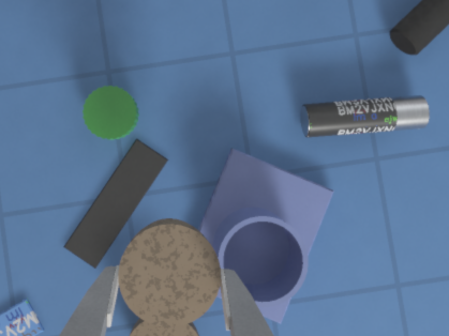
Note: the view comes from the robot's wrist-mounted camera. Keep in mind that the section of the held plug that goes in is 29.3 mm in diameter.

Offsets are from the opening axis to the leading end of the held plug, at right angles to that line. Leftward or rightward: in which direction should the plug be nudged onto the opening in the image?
Rightward
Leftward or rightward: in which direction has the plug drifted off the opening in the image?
Leftward
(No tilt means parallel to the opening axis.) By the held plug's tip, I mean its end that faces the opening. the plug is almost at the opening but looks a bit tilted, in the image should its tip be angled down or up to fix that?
its tip should be angled down.
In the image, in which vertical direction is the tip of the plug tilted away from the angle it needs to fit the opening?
Up
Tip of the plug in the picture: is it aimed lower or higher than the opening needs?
higher
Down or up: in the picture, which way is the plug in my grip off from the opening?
up
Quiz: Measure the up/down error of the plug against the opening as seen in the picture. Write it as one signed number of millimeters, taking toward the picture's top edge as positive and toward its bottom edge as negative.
+5.4 mm
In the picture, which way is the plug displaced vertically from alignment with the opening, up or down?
Up
